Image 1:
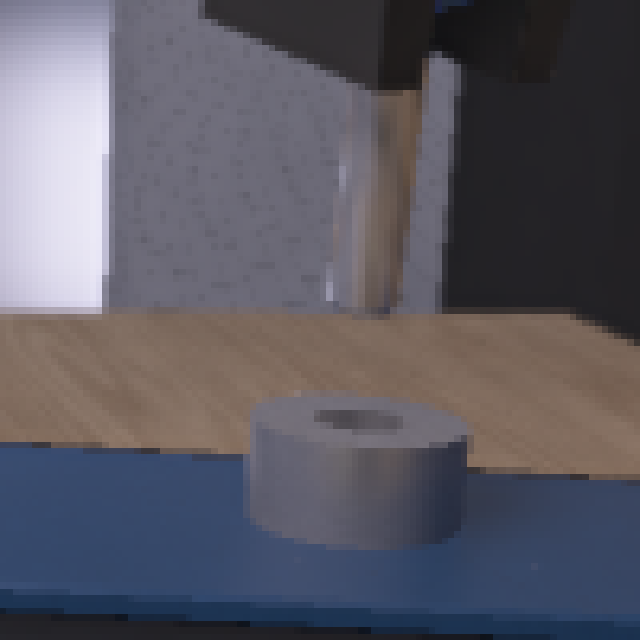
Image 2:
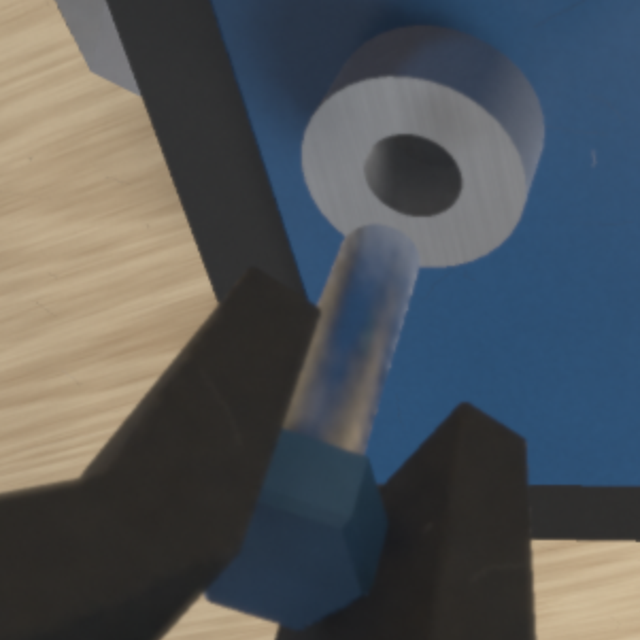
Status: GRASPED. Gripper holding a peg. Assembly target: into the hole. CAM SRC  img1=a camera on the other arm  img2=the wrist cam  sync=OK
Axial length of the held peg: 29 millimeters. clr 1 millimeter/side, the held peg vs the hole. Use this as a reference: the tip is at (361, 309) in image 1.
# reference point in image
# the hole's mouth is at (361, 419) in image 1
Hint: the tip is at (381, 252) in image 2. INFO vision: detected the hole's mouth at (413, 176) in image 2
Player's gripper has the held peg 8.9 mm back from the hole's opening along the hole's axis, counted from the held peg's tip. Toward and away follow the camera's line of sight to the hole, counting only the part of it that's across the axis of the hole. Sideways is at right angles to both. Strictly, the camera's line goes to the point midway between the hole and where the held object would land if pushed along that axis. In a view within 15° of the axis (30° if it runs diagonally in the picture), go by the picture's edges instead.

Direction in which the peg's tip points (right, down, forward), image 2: [0.06, -0.49, 0.87]
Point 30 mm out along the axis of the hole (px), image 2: (282, 461)
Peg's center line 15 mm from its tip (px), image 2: (334, 389)
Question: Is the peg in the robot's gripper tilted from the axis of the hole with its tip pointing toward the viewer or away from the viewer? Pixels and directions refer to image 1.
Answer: Away
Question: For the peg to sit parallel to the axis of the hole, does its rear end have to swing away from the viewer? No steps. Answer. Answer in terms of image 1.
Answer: Yes
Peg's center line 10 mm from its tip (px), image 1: (376, 183)
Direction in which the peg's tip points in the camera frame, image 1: [-0.12, 0.89, 0.44]
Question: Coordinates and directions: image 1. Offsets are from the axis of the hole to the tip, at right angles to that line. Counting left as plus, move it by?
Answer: -1 mm
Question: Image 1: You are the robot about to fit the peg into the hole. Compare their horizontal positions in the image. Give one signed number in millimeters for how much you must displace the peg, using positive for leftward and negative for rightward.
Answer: -1 mm
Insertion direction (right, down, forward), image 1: [-0.08, 0.93, 0.36]
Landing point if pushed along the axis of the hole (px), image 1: (353, 419)
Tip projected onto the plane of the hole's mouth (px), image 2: (413, 182)
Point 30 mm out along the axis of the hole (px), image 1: (389, 32)
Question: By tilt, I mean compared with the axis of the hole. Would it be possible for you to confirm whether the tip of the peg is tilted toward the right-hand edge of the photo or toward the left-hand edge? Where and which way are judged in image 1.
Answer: It is tilted toward the left-hand edge.
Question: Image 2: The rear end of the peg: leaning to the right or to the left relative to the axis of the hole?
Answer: Right
